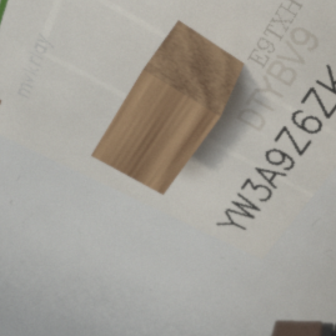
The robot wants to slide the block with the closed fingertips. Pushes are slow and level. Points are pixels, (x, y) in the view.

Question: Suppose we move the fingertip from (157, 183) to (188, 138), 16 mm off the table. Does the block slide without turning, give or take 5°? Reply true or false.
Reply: false
